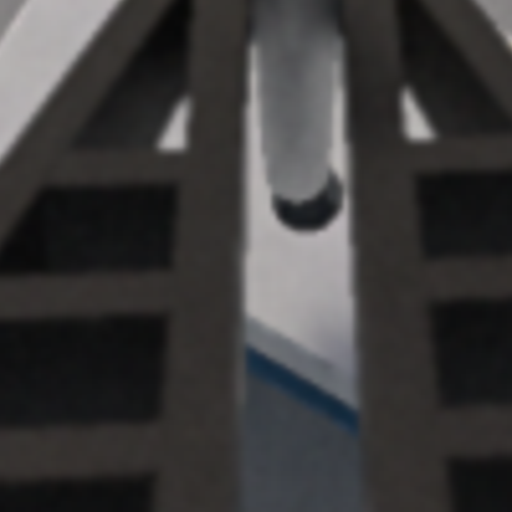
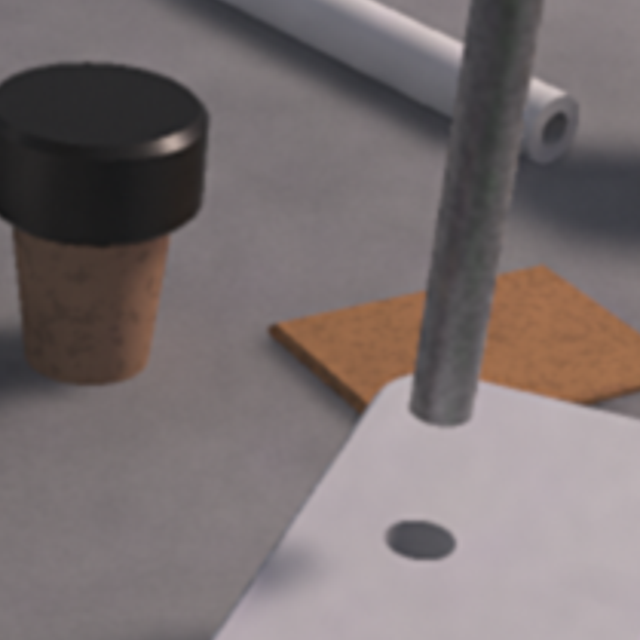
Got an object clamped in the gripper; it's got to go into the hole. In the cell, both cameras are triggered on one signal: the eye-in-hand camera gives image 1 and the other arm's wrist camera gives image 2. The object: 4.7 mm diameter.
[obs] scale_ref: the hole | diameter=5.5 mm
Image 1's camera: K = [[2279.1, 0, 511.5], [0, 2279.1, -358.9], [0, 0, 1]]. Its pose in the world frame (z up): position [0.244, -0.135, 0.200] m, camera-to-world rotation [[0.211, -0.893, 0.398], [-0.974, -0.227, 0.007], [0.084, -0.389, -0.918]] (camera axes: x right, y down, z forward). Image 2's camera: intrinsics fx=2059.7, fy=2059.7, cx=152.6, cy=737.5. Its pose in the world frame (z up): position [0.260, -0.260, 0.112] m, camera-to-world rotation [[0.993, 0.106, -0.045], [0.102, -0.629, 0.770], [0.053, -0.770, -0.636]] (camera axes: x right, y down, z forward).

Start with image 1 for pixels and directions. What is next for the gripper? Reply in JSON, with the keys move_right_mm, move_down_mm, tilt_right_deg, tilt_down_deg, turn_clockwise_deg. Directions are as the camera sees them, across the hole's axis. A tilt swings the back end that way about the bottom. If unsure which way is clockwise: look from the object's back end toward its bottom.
{"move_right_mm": 0.8, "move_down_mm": 0.2, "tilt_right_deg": 0, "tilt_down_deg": 0, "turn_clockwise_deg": 0}
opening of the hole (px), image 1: (307, 195)
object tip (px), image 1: (297, 167)
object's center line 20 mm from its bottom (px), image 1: (296, 111)
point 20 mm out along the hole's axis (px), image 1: (307, 146)
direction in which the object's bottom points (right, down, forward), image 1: [-0.08, 0.39, 0.92]
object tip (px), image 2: (440, 410)
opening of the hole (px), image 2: (420, 540)
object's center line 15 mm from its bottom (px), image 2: (471, 219)
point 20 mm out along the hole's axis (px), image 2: (458, 303)
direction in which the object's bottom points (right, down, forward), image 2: [-0.05, 0.77, 0.64]
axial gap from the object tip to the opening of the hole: 10.9 mm
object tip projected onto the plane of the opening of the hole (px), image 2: (420, 534)
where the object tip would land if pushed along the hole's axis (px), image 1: (297, 193)
